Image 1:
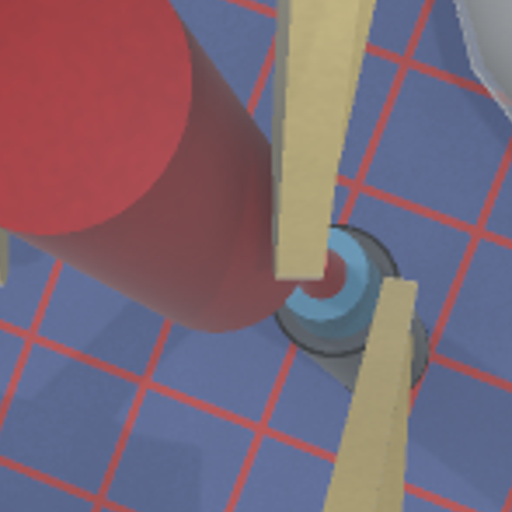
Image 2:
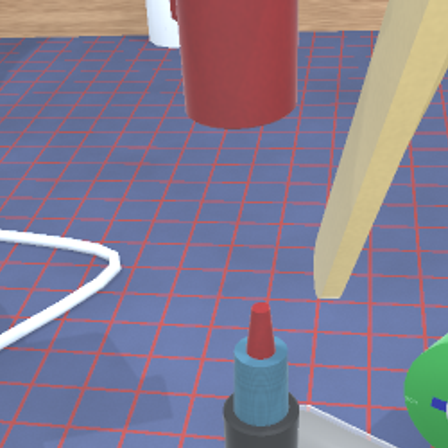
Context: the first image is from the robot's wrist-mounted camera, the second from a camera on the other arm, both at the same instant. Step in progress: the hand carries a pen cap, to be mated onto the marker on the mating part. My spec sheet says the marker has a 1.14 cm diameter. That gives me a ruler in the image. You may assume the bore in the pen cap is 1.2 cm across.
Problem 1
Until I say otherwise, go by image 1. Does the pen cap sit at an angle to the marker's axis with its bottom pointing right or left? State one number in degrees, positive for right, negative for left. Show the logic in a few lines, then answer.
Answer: Bottom at [218, 237]
50 mm back along its center line: [57, 94]
If it were straight, that would be at [72, 93]
The difference has a component of 14.8 px left
At about 17.49 px/mm, that's 14.8 / 17.49 = 0.8 mm
Its upper end leans asin(0.8 / 50) = 1° that way, so its bottom points right
Answer: 1
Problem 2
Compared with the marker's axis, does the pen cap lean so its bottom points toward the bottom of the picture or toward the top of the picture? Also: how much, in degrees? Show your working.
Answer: Bottom at [218, 237]
50 mm back along its center line: [57, 94]
If it were straight, that would be at [72, 93]
The difference has a component of 0.0 px toward the top of the picture
At about 18.27 px/mm, that's 0.0 / 18.27 = 0.0 mm
Its upper end leans asin(0.0 / 50) = 0° that way
Answer: 0°
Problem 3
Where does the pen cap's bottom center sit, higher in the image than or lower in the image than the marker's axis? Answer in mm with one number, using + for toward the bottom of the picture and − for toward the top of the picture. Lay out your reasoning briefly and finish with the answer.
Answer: Bottom at [218, 237], marker at [311, 260]
Gap along the axis ≈ 37.6 mm
Pushed straight on, it lands at [276, 293]
Its miss has a component of 32.6 px toward the bottom of the picture
Scale that way ≈ 9.64 px/mm
Offset = 32.6 / 9.64 = 3.4 mm
Answer: 3.4
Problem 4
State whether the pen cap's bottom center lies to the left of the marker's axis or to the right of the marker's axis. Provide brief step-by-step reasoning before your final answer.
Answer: Bottom at [218, 237], marker at [311, 260]
Gap along the axis ≈ 37.6 mm
Pushed straight on, it lands at [276, 293]
Its miss has a component of 35.3 px left
Scale that way ≈ 9.45 px/mm
Offset = 35.3 / 9.45 = 3.7 mm
Answer: Left
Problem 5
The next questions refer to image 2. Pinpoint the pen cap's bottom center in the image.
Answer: [240, 106]
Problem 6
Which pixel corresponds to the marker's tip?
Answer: [260, 307]
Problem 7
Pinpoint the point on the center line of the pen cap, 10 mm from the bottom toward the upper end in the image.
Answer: [238, 30]
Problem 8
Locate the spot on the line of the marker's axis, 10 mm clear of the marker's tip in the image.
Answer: [260, 259]
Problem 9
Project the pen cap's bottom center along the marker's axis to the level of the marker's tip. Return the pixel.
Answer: [245, 321]
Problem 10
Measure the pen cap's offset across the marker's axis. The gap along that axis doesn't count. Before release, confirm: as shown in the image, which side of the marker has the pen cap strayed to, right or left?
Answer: Left
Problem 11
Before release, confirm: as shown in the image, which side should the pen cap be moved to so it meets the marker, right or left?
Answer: Right
